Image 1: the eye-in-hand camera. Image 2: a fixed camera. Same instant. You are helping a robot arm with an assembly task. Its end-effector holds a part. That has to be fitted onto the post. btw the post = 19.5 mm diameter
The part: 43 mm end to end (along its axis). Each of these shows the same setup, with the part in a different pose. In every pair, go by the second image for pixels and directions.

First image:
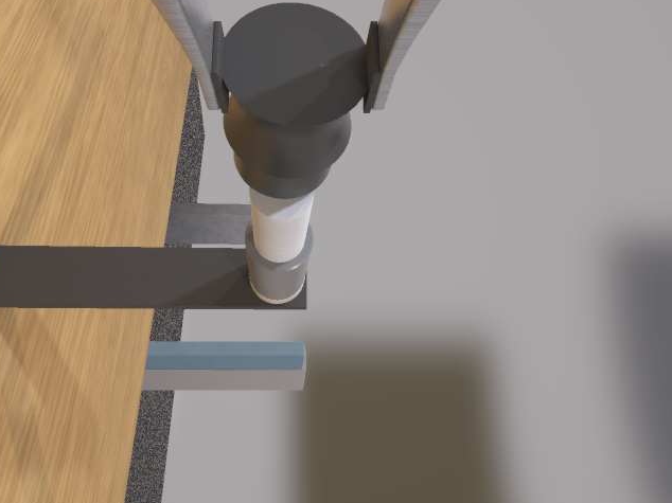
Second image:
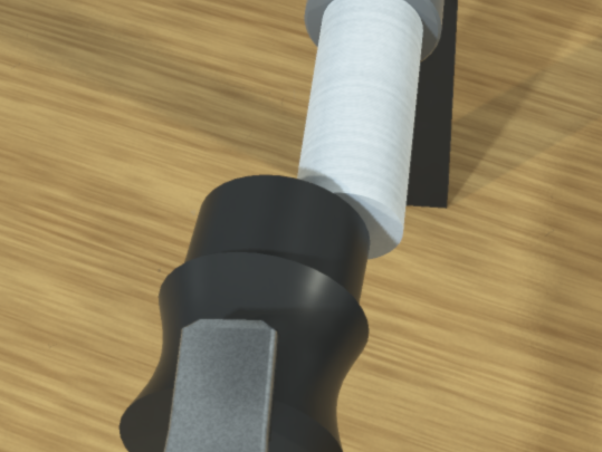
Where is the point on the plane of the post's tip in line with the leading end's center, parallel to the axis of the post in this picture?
[286, 222]

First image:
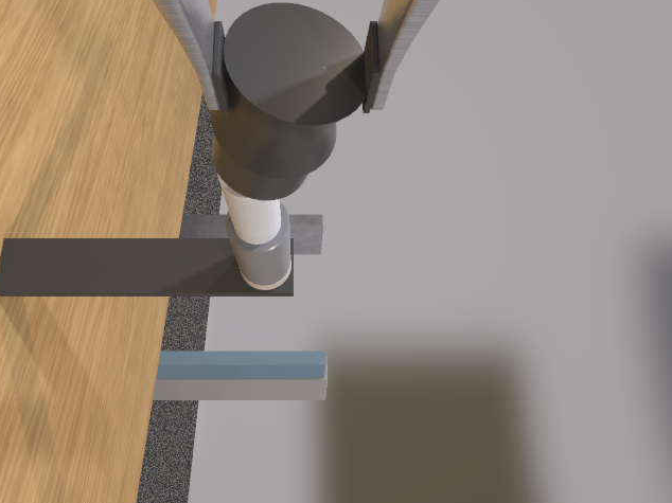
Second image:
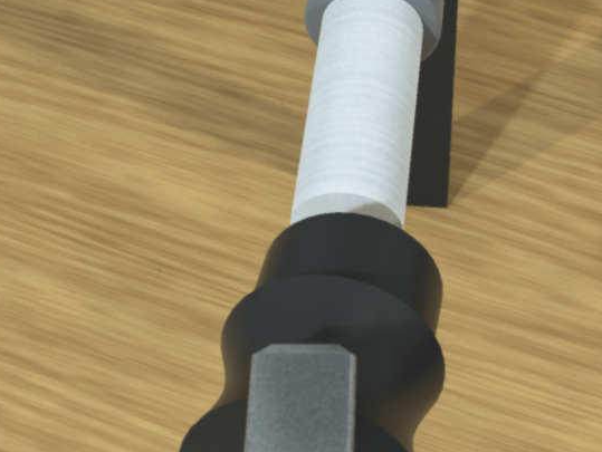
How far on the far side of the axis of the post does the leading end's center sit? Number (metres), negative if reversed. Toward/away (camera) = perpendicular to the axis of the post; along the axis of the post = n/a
-0.006
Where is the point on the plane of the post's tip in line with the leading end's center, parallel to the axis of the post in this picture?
[362, 209]

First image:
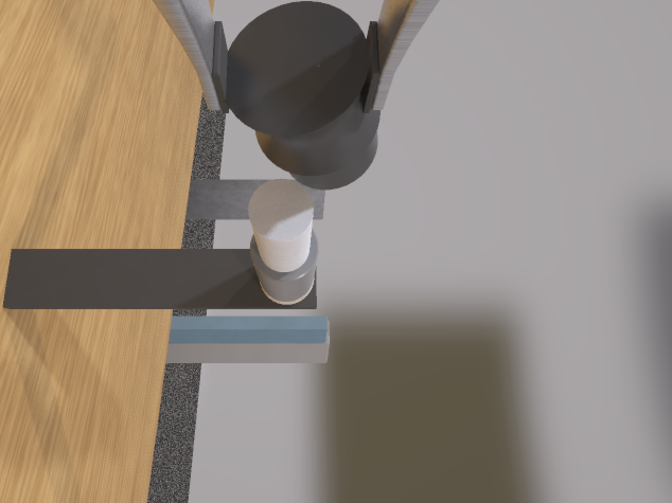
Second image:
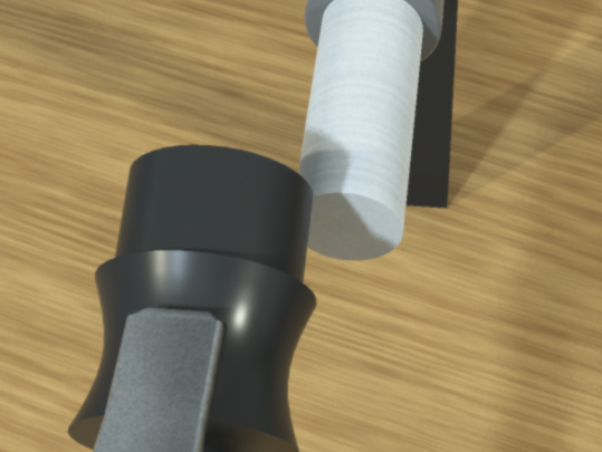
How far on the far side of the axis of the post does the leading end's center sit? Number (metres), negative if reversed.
-0.011
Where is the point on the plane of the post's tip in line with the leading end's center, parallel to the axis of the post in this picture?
[225, 167]
